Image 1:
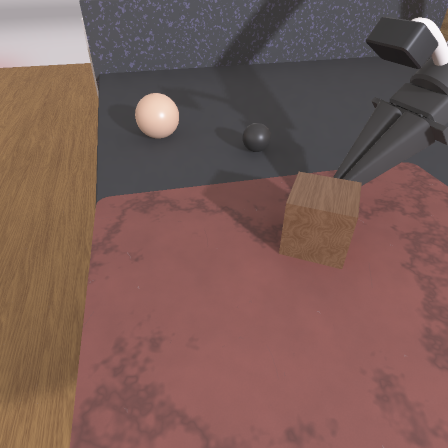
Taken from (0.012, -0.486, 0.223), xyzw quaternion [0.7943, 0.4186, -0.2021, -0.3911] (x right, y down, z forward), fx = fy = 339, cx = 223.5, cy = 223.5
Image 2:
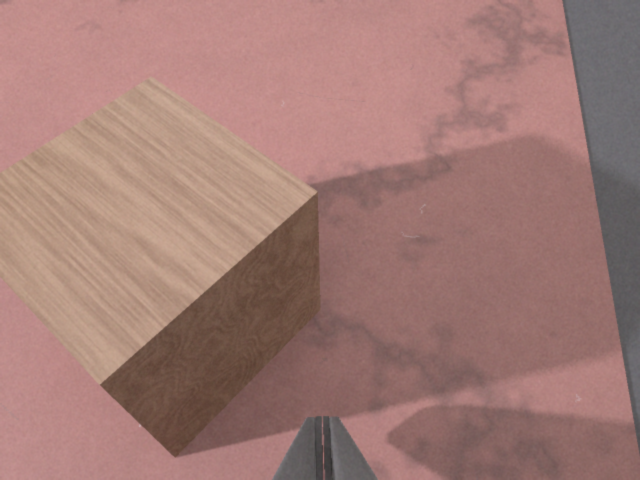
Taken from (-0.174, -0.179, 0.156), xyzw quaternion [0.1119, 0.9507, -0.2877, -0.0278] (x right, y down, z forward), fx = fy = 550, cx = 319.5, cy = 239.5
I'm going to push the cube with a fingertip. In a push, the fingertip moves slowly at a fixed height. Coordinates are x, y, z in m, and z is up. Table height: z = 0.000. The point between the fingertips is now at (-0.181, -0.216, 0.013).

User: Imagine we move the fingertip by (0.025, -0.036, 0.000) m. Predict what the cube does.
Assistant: It slides along with almost no turn.

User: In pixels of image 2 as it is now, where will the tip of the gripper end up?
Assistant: (207, 324)
